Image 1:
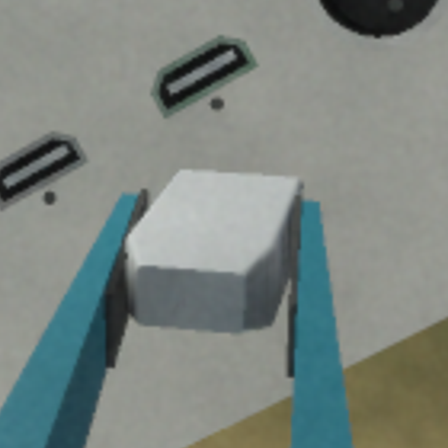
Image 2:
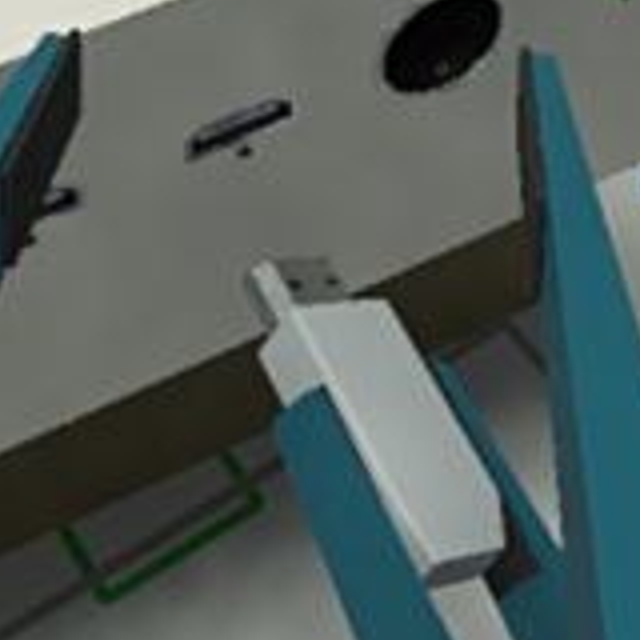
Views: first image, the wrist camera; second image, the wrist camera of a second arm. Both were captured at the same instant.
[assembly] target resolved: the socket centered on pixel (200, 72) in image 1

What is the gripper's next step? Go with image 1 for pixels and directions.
Tilt the grasped HDMI connector's rear end 3° to the left and 5° toward the top of the picture, pivoting on its tip. Twist it 32° anticlockwise, as seen from its rear end. Shift the grasped HDMI connector 0.0094 m to the left and 0.0147 m toward the top of the picture. Then slide it straight in.
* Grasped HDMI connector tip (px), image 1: (249, 189)
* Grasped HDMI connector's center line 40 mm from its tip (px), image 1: (195, 289)
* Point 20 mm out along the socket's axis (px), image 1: (165, 87)
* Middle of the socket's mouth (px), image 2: (241, 124)
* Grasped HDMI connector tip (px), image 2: (290, 268)
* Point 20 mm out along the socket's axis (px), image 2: (312, 240)
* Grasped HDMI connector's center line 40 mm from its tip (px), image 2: (443, 545)
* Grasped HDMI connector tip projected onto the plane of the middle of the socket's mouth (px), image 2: (254, 206)
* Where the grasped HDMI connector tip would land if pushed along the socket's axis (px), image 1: (263, 176)
